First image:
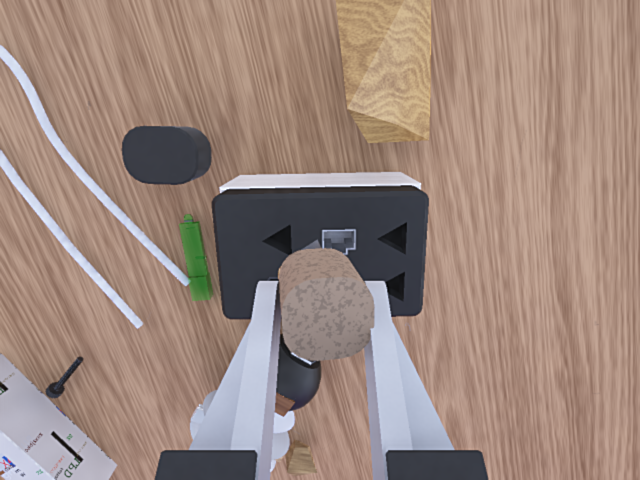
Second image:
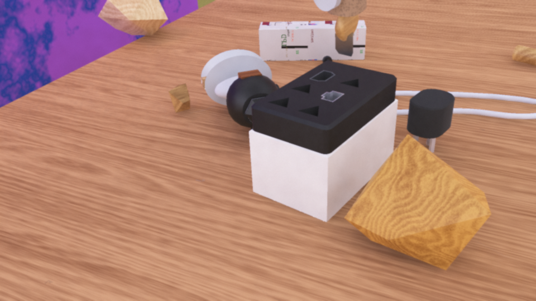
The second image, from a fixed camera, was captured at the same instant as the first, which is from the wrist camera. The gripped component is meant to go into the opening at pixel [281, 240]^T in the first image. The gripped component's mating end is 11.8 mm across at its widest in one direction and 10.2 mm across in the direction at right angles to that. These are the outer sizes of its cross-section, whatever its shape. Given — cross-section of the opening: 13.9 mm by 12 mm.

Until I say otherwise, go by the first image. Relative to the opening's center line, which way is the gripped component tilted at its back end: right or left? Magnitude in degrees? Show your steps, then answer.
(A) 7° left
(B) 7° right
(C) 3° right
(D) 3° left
Tip at (306, 254)
50 mm back along its center line: (328, 318)
If it were straight, that would be at (298, 326)
The difference has a component of 27.3 px right
At about 4.51 px/mm, that's 27.3 / 4.51 = 6.1 mm
Its back end leans asin(6.1 / 50) = 7° that way, so its tip points left
=> B
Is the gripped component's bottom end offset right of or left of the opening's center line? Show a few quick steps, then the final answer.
Tip at (306, 254), opening at (281, 240)
Gap along the axis ≈ 23.5 mm
Pushed straight in, it lands at (308, 235)
Its miss has a component of 25.5 px right
Scale that way ≈ 2.47 px/mm
Offset = 25.5 / 2.47 = 10.3 mm
=> right
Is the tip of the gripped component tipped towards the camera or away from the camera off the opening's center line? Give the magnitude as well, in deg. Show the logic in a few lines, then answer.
Tip at (306, 254)
50 mm back along its center line: (328, 318)
If it were straight, that would be at (298, 326)
The difference has a component of 12.8 px towards the camera
At about 4.09 px/mm, that's 12.8 / 4.09 = 3.1 mm
Its back end leans asin(3.1 / 50) = 4° that way, so its tip points away from the camera
=> 4° away
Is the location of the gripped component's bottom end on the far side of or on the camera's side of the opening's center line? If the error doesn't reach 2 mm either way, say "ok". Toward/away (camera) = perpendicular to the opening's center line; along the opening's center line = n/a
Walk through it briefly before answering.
The first image: tip at (306, 254), opening at (281, 240)
The second image: tip at (347, 53), opening at (352, 83)
Let g be the gap along the axis, d the offset away from the first image's camera, and s the offset to the right in the first image
s ≈ 10.3 mm
In the first image it looks 1.6 mm out along the axis: 0.3 g + 0.95 d - 0.1 s = 1.6
In the second image it looks 17.3 mm out along the axis: 0.92 g + 0.27 d - 0.29 s = 17.3
Solving: g = 23.4 mm, d = -4.6 mm
=> camera's side
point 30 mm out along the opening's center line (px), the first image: (272, 266)
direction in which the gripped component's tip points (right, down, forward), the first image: [-0.13, -0.25, 0.96]
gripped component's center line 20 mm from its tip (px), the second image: (346, 21)
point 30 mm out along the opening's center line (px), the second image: (354, 36)
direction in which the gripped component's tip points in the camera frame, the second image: [0.10, 0.79, 0.61]
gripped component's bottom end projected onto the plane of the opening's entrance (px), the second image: (345, 89)
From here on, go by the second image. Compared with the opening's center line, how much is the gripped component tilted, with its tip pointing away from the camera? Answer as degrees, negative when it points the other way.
8
